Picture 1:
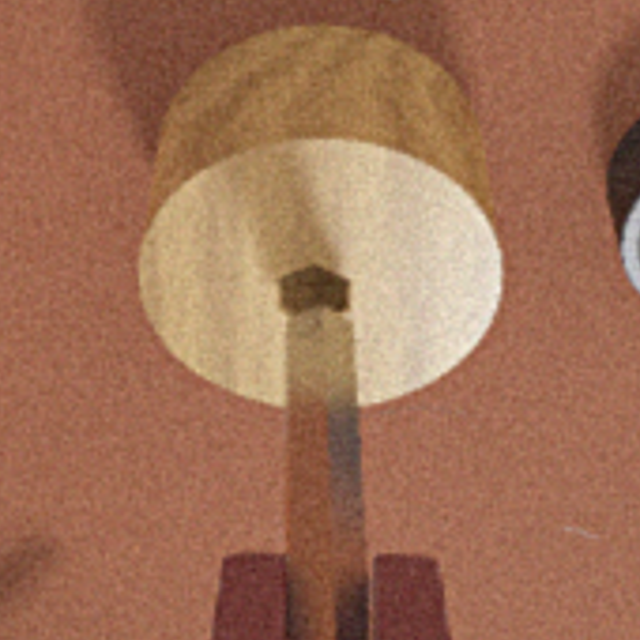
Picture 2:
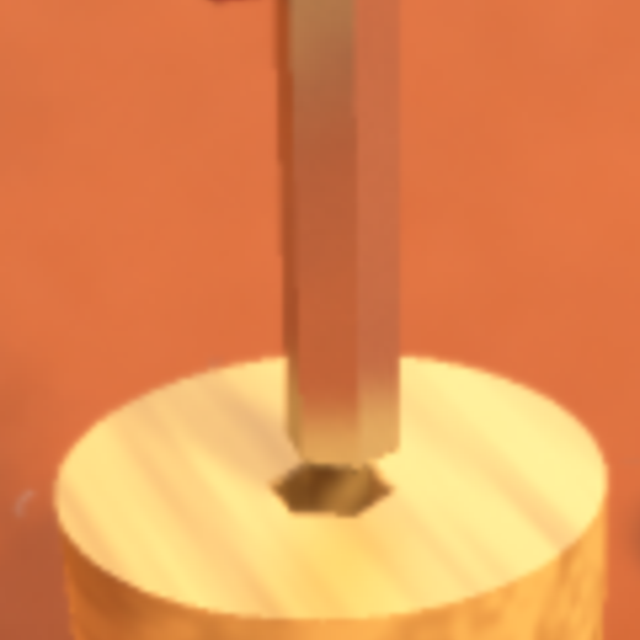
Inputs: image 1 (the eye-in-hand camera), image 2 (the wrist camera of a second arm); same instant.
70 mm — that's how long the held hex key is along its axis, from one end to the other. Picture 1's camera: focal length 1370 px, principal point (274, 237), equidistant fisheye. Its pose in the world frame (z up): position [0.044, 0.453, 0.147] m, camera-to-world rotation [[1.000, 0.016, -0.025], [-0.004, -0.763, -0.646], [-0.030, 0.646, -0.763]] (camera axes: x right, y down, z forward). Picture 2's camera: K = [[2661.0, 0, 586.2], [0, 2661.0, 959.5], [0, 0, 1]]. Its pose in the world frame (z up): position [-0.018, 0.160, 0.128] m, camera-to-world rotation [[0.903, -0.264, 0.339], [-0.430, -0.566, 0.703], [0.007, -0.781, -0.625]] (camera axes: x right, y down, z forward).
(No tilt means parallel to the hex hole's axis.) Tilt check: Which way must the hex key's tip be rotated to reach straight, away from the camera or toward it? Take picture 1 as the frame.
The tip must be rotated 2° away from the camera.
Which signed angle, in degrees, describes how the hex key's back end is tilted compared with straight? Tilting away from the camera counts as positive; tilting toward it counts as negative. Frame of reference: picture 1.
+2°
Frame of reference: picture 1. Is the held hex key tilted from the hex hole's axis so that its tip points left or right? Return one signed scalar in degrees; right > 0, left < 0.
-2
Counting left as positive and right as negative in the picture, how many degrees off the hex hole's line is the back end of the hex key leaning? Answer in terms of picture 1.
-2°
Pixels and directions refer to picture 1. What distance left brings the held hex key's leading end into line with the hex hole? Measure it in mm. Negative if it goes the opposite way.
0.5
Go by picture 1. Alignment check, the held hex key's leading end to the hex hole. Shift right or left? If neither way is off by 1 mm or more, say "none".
none
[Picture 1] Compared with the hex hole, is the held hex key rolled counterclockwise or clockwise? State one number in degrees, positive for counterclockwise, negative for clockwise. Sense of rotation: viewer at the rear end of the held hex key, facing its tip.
-6
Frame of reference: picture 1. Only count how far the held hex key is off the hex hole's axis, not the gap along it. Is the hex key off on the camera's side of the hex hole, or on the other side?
the other side
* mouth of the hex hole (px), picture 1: (314, 295)
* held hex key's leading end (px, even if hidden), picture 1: (318, 329)
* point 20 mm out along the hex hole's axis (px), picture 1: (312, 417)
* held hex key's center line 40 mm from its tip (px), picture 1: (327, 611)
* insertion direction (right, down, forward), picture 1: [0.03, -0.65, 0.76]
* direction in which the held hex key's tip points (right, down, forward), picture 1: [0.00, -0.67, 0.75]
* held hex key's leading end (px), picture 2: (343, 447)
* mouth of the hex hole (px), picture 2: (331, 487)
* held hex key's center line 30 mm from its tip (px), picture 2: (338, 71)
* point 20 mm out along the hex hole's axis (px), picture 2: (317, 250)
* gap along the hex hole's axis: 4.2 mm
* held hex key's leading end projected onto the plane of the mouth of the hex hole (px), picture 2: (345, 495)
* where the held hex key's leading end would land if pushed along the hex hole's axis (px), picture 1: (318, 305)
